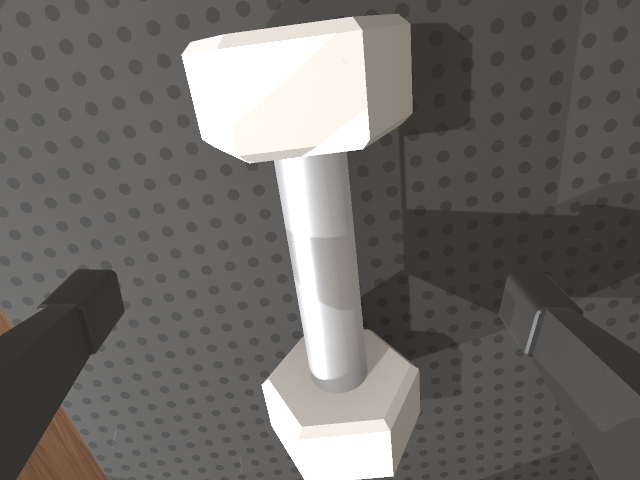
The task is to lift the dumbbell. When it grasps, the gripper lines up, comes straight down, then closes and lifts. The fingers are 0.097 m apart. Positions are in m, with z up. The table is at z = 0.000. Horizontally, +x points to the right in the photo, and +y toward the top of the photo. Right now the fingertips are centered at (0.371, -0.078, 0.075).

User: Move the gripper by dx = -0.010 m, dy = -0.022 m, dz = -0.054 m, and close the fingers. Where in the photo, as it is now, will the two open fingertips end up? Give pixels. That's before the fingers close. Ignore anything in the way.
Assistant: (165, 265) and (412, 267)

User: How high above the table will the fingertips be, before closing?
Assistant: 0.021 m

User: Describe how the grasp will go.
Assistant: It's held firmly, and lifts cleanly.

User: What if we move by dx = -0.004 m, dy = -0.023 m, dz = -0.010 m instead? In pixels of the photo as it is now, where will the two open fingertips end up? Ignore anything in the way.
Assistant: (137, 338) and (462, 340)

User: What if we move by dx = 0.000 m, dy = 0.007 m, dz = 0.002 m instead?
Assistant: (113, 271) and (509, 275)
